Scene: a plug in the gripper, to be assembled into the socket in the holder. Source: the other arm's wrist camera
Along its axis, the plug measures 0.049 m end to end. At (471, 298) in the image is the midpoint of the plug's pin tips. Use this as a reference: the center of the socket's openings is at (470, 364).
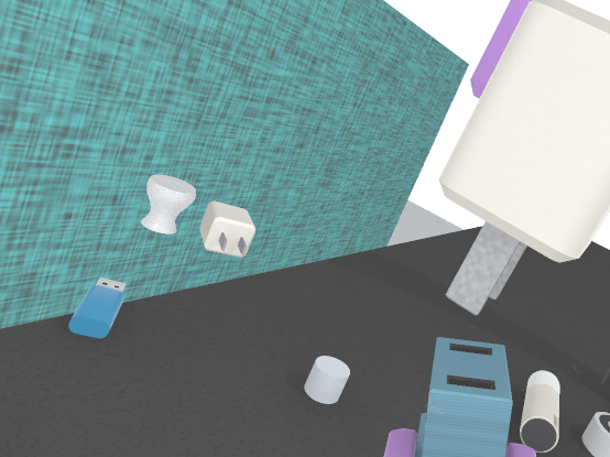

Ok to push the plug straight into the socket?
Not yet. Swing the plug's rear end 21 deg left, pivoting on its tip. Turn it 18 deg counterclockwise, as seen from its rear end. Shift the plug 1.2 mm right and 5.0 mm closer to the camera. Then slide it straight in.
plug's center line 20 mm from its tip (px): (526, 200)
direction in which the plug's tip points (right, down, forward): [-0.44, 0.86, 0.25]
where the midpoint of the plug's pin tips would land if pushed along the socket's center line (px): (465, 351)
